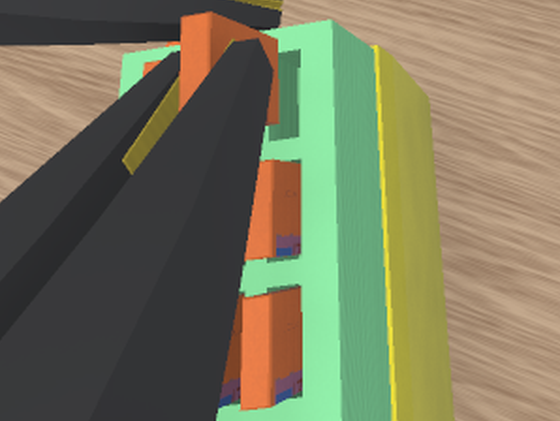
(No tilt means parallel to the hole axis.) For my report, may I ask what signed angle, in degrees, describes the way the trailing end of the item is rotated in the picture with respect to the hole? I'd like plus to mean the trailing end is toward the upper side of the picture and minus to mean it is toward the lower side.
-3°
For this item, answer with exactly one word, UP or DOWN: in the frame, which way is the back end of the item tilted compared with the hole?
DOWN
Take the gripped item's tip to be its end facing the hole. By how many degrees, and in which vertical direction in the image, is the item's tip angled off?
3° up
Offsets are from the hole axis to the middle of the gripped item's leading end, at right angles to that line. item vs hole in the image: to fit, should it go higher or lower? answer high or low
low
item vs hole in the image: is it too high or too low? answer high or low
high
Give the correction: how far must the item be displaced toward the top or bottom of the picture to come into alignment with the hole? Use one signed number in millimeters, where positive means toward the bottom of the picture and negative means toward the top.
+1.0 mm
